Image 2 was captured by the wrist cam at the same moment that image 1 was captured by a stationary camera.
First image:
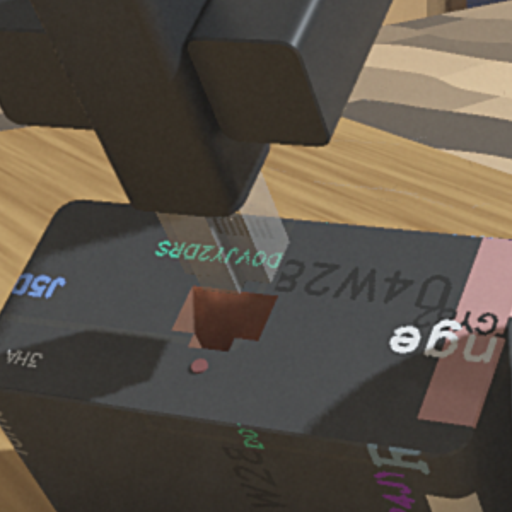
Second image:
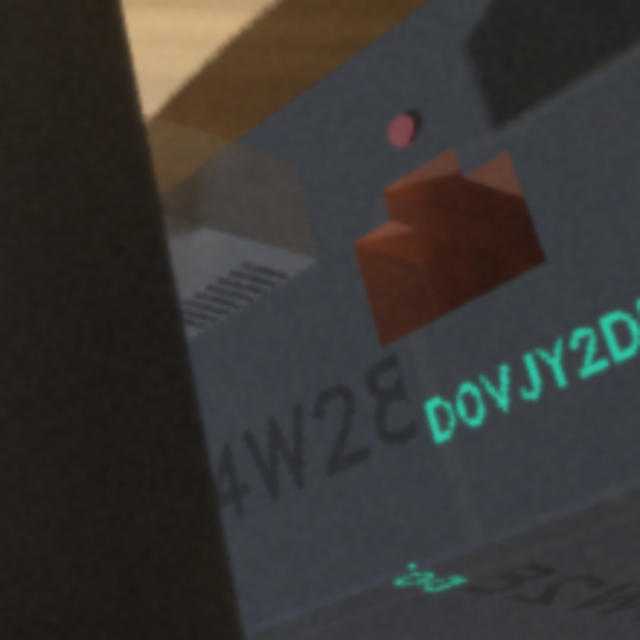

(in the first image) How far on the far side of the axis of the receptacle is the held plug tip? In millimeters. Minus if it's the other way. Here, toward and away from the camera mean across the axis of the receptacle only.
-3.2
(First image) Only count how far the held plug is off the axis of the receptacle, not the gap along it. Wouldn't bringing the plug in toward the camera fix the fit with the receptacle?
No
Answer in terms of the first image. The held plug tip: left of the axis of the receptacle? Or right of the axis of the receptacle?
Right
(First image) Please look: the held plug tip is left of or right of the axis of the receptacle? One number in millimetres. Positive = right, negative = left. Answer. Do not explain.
4.3
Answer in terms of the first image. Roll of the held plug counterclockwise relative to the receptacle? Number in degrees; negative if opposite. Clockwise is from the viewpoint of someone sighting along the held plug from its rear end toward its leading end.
0
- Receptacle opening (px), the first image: (224, 313)
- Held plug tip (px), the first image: (237, 259)
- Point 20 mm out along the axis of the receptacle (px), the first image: (176, 208)
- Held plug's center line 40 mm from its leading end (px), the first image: (129, 15)
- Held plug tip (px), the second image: (241, 254)
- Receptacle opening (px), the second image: (442, 252)
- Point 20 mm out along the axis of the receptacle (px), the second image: (182, 174)
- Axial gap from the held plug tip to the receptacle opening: 11.2 mm
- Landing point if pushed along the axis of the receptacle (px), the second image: (378, 293)
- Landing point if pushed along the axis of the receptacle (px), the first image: (263, 315)
